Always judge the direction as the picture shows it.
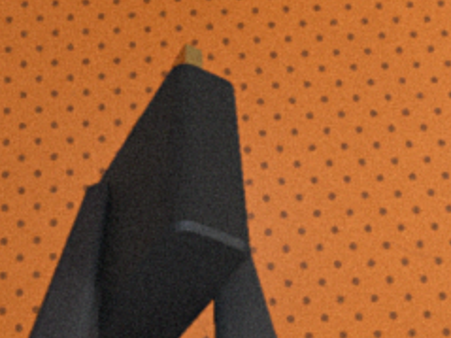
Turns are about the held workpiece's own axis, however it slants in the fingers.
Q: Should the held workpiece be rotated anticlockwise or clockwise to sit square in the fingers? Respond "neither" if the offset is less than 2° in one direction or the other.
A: anticlockwise
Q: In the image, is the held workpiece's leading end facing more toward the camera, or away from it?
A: away
